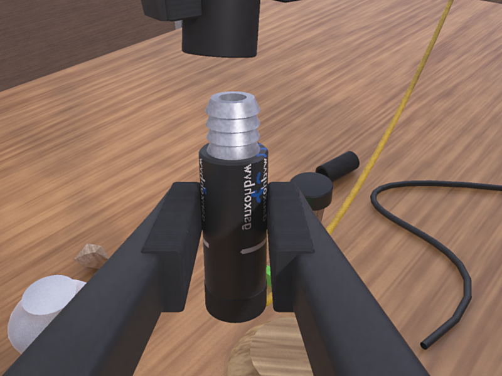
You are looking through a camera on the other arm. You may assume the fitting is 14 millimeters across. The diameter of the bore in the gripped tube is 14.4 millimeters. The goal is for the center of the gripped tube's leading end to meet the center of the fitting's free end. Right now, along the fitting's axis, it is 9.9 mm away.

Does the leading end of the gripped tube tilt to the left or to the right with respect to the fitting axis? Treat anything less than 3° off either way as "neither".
left
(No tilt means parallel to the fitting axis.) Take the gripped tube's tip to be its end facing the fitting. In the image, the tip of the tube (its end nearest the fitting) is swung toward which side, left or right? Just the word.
left
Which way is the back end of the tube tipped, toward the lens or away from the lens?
Away from the lens
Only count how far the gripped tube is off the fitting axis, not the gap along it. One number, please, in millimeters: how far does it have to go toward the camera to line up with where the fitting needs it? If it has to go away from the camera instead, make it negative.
+4 mm
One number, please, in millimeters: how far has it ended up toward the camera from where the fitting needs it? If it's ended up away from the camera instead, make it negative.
-4 mm
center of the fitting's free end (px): (232, 97)
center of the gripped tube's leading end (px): (219, 53)
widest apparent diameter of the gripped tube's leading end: 75 px
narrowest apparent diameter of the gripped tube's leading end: 7 px
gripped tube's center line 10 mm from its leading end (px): (221, 11)
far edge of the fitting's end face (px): (232, 91)
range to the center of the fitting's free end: 12.7 cm
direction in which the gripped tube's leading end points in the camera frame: [-0.07, 0.94, 0.34]
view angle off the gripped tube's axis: 85°
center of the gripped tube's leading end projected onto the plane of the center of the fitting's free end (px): (220, 93)
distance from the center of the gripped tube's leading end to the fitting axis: 5 mm
